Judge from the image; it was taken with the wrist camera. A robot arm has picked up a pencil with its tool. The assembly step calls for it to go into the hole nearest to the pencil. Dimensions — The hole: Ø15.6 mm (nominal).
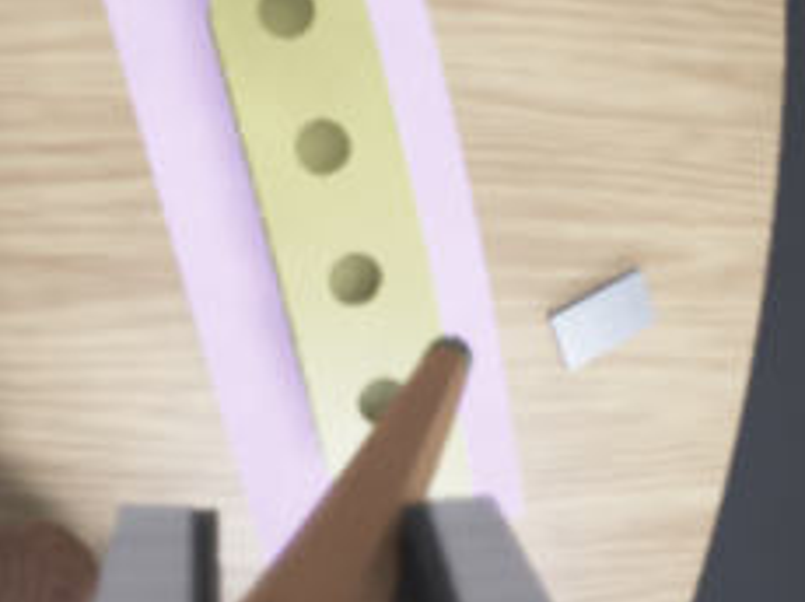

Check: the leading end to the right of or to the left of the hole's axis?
Right
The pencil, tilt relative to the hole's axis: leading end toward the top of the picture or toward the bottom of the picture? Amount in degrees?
Down, 7.7 degrees
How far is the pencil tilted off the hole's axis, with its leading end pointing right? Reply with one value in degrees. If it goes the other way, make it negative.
+22.0
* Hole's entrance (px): (355, 279)
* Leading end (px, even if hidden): (449, 357)
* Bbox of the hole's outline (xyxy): [327, 251, 382, 306]
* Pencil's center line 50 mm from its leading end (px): (419, 418)
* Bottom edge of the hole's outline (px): (354, 307)
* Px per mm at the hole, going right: 3.6
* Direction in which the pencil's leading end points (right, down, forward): [0.37, -0.04, 0.93]
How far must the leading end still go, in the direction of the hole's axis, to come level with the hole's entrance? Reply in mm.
Can't tell exactly at this size: probably 67 to 91 mm. A closer look would help.
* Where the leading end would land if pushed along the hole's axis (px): (376, 277)
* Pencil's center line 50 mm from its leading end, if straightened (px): (545, 465)
